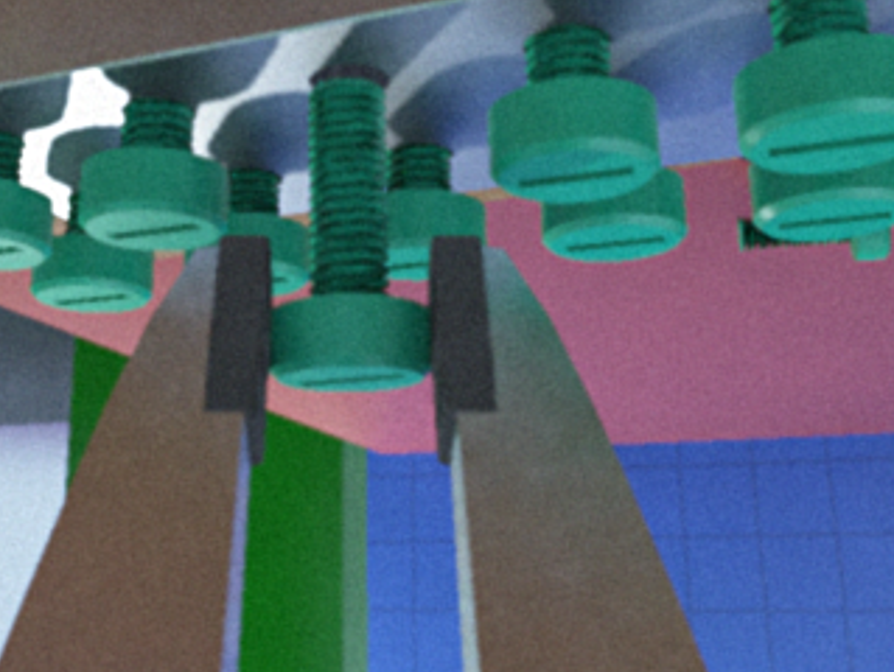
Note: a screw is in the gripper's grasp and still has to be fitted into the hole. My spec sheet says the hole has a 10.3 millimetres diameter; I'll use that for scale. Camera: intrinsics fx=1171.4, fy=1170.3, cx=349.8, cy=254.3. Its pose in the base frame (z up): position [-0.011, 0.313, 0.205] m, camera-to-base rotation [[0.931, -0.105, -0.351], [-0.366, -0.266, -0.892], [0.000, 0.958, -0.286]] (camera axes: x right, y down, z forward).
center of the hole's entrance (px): (349, 81)
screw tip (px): (347, 93)
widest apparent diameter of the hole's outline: 83 px
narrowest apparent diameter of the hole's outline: 35 px
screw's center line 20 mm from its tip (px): (349, 246)
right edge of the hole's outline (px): (390, 81)
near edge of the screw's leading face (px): (347, 77)
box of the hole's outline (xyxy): [308, 63, 390, 98]
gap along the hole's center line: 1 mm
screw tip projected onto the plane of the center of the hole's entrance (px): (347, 84)
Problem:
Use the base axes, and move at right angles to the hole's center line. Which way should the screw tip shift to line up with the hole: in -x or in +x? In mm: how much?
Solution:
1 mm +x
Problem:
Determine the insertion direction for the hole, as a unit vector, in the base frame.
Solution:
[0.00, 0.00, -1.00]
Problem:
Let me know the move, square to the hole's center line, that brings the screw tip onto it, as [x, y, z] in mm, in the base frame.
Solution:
[0.6, 0.8, 0.0]
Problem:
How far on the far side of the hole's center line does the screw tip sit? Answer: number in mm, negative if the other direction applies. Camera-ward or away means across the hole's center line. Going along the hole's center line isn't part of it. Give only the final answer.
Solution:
1
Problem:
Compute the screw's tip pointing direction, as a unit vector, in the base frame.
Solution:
[-0.01, 0.01, -1.00]
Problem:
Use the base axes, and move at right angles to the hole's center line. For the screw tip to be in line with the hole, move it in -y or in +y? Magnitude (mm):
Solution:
1 mm +y
